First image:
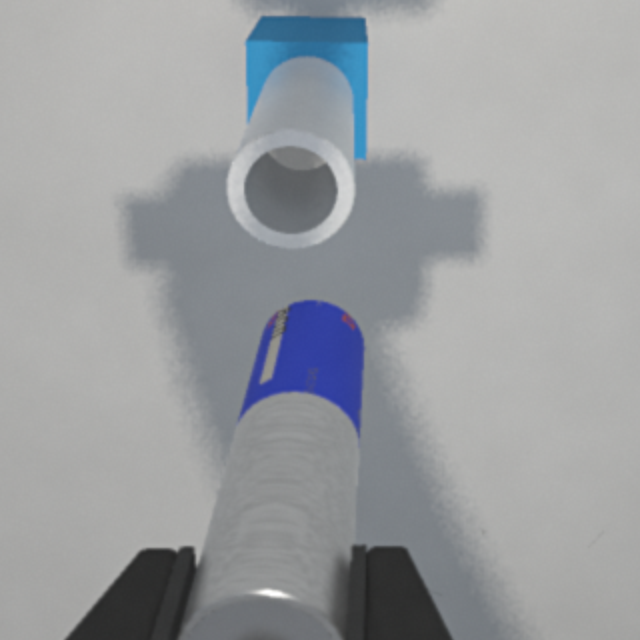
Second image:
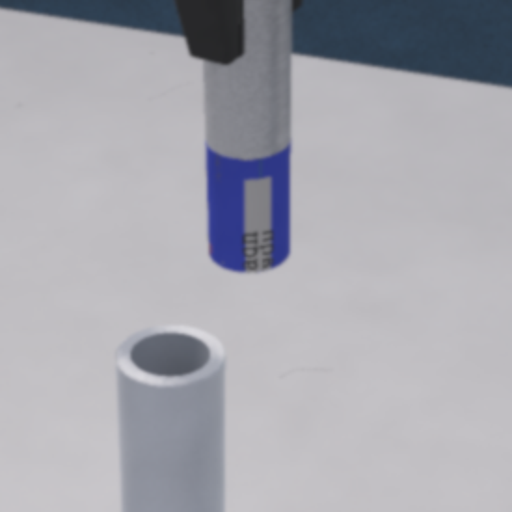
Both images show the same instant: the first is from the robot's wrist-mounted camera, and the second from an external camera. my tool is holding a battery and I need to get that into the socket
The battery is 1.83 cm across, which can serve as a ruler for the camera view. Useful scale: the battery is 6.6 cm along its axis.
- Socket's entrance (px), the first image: [291, 190]
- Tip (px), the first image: [312, 345]
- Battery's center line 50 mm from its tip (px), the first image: [278, 556]
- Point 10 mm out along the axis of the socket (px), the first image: [287, 208]
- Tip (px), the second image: [249, 252]
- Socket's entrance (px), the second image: [170, 354]
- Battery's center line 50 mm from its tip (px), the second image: [246, 44]
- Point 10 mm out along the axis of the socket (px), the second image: [169, 317]
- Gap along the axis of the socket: 30.3 mm
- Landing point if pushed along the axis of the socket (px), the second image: [248, 365]
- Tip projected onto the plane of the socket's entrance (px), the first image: [318, 271]
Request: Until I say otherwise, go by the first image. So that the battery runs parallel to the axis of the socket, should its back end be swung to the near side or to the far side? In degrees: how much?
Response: 0°
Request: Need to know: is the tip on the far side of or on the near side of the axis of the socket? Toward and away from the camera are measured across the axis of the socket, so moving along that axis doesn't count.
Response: Far side
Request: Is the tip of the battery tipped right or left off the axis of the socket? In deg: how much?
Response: Right, 3°
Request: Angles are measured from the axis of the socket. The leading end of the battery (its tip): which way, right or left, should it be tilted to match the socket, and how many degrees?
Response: Left, 3°
